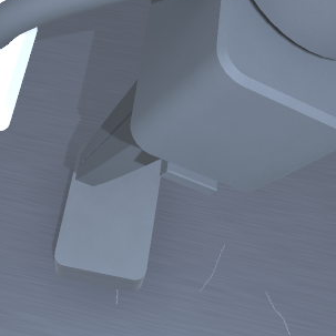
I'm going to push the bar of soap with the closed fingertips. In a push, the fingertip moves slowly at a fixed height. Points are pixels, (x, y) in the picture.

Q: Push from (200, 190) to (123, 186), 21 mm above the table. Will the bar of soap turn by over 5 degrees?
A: Yes
